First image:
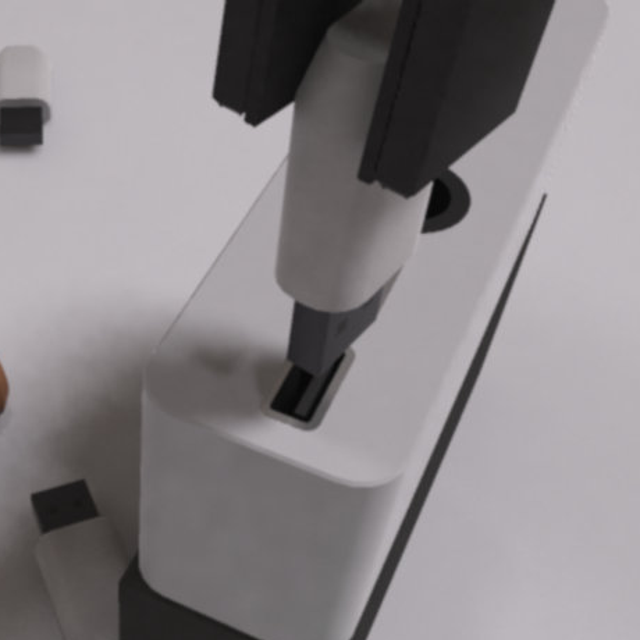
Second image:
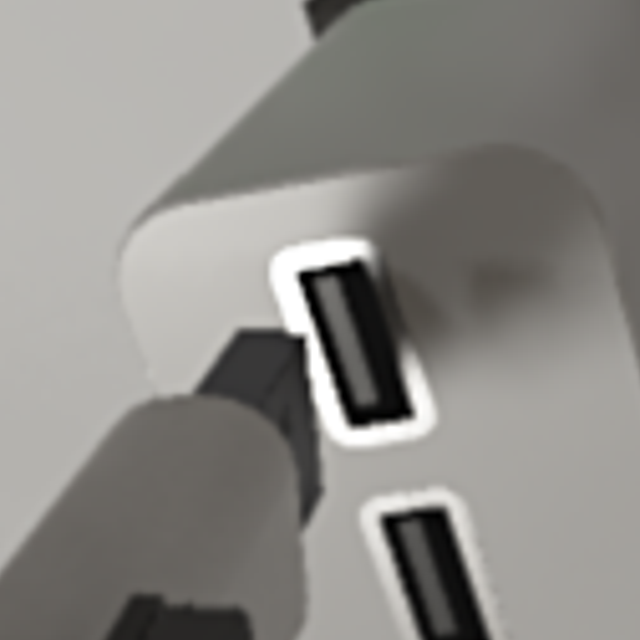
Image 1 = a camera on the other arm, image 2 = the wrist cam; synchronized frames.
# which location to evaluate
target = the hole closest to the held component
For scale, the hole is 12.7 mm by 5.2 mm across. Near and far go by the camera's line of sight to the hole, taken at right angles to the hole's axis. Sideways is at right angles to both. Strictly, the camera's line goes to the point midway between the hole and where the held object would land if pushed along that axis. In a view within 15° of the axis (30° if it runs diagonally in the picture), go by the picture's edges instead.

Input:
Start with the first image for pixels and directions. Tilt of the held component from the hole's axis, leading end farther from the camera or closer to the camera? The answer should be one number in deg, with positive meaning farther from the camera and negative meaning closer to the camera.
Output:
-1

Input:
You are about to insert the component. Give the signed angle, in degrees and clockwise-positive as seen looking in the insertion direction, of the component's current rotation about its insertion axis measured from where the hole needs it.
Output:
+13°

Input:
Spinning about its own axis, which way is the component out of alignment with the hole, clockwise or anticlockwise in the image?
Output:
It's out clockwise.

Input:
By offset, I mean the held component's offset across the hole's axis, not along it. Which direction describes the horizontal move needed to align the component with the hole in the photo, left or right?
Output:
Left

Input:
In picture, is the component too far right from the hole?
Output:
Yes

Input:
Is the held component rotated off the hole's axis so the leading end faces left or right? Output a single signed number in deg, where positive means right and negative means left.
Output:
1

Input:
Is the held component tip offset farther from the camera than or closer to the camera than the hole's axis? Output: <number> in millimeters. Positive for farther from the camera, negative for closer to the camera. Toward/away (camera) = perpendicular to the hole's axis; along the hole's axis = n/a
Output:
-0.8
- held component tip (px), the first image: [331, 339]
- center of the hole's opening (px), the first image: [308, 380]
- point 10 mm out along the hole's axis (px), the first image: [319, 322]
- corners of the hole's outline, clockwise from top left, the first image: [307, 338], [347, 352], [309, 424], [267, 408]
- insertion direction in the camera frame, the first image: [-0.01, 0.62, 0.78]
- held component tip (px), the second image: [282, 411]
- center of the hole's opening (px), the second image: [355, 345]
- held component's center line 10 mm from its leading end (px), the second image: [224, 505]
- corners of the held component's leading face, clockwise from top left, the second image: [236, 325], [310, 327], [326, 494], [254, 493]
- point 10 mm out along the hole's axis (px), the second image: [304, 425]
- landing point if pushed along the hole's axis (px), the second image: [327, 344]
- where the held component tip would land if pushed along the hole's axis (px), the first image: [321, 388]
